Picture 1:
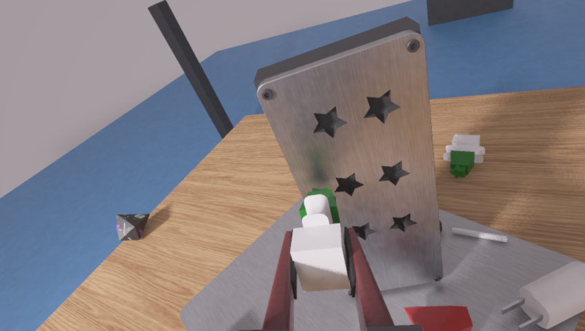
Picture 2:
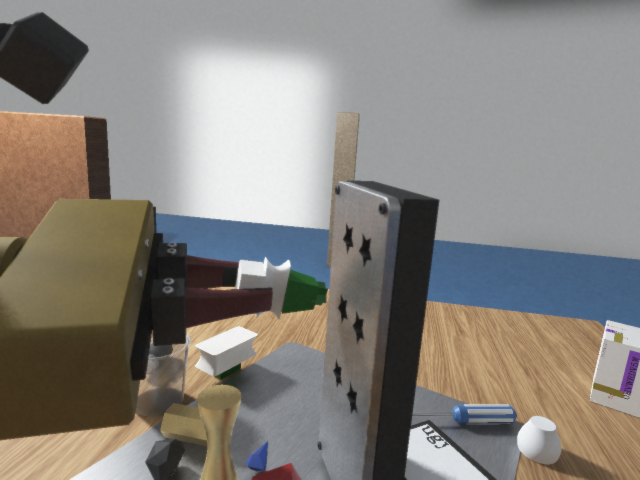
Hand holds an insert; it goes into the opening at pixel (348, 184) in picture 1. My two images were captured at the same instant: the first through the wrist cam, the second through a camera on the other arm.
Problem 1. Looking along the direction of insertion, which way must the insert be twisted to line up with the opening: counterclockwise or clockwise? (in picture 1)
counterclockwise
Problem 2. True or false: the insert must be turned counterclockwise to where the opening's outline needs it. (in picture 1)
True
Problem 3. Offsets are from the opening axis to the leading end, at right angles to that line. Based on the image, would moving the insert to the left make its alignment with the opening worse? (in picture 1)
Yes
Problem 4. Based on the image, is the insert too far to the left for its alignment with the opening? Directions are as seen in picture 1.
Yes
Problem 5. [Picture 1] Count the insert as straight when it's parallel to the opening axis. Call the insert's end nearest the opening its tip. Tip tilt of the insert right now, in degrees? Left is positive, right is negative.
-3°
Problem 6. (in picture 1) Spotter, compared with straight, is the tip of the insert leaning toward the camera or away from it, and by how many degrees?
Away from the camera, 7°
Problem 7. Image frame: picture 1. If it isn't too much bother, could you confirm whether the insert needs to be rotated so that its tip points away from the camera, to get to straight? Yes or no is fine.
No
